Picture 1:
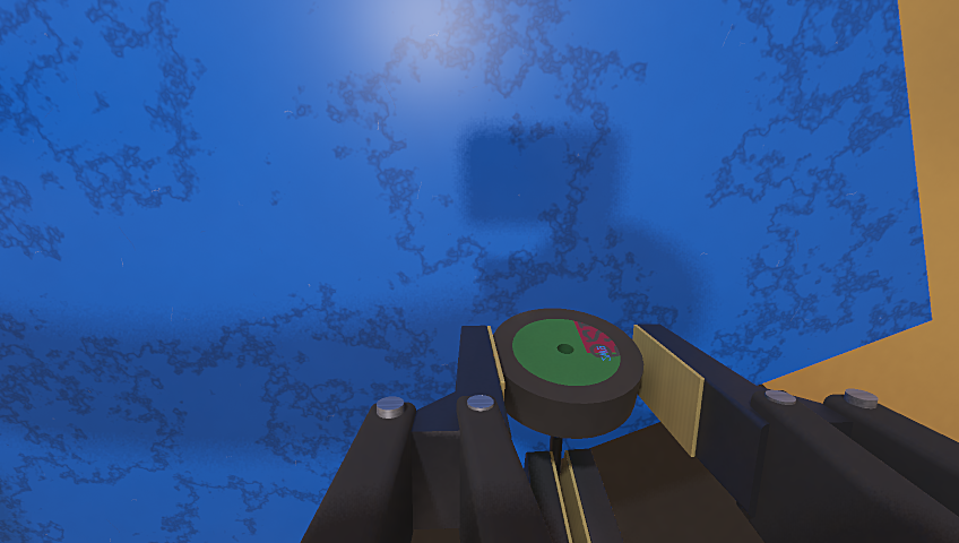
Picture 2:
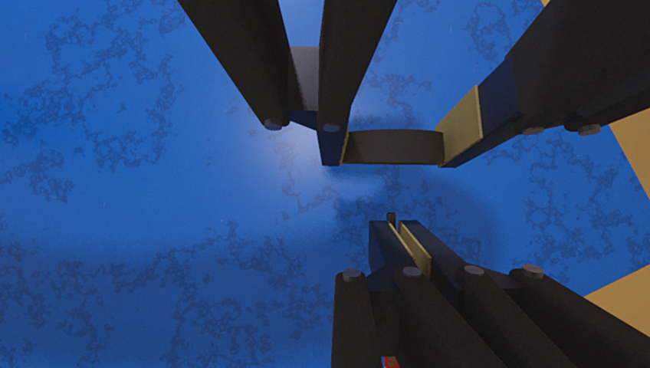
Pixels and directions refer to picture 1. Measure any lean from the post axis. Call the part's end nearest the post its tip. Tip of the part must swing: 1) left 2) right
2
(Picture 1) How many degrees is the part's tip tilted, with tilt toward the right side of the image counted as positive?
-3.1°
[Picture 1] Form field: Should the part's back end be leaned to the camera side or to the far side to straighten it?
The back end should be leaned 5.8° to the far side.
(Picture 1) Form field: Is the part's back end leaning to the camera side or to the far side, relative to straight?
The back end leans 5.8° to the camera side.
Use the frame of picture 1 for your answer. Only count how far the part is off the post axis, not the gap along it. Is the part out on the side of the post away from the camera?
No
